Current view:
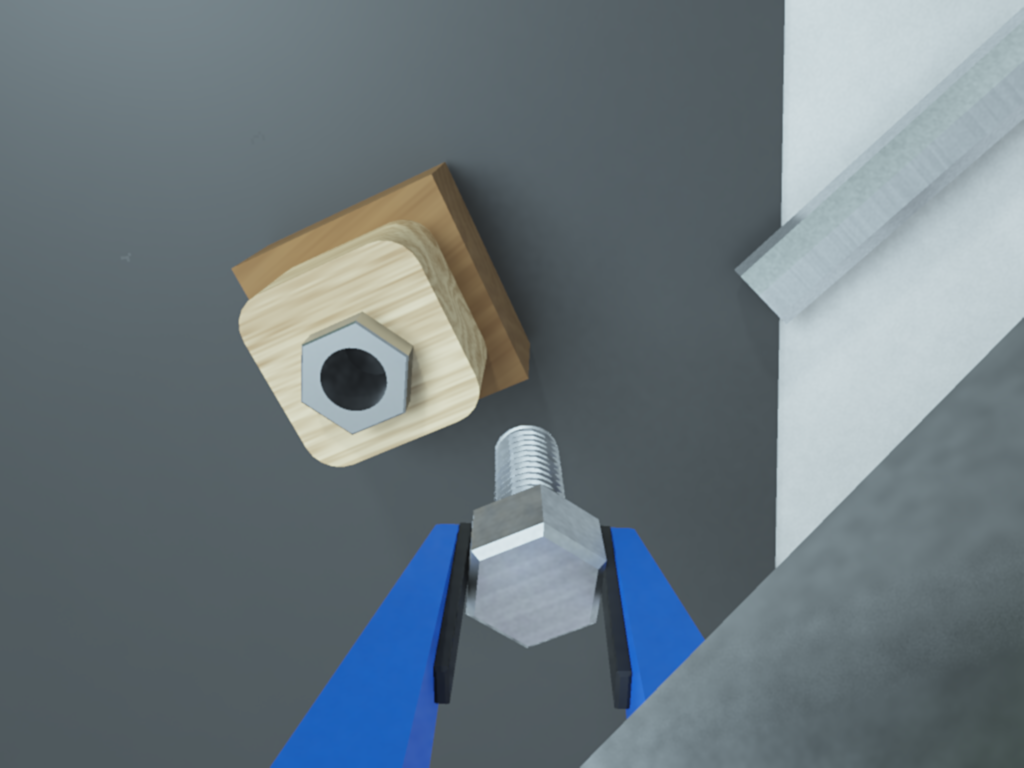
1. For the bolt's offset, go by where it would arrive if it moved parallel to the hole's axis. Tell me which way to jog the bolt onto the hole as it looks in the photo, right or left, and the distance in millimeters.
Left, 35 millimeters
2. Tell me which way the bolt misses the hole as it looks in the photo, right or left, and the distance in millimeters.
Right, 35 millimeters
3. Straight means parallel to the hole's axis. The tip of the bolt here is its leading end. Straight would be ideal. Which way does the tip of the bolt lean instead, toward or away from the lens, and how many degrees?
Toward the lens, 2°
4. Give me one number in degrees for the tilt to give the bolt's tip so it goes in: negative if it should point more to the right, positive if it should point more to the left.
-3°
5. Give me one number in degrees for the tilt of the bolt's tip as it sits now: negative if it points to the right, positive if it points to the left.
+3°
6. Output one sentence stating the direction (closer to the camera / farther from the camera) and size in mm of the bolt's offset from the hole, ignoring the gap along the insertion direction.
The bolt is 1 mm farther from the camera.
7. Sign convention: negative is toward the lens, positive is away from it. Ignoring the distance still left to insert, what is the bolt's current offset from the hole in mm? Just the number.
1
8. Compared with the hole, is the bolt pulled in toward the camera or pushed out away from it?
Pushed out
